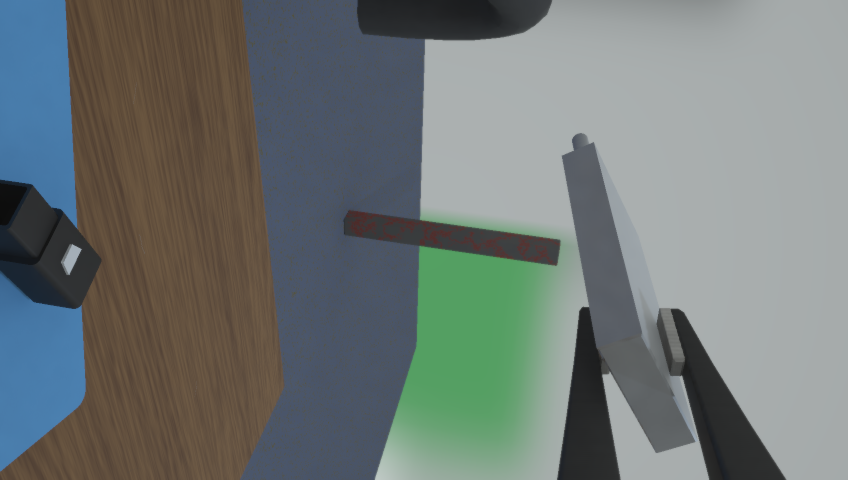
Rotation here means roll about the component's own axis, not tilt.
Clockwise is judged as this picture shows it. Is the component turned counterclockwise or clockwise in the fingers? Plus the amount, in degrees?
Counterclockwise, 26.8 degrees
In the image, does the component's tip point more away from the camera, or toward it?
Away
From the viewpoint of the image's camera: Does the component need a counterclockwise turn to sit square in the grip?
No
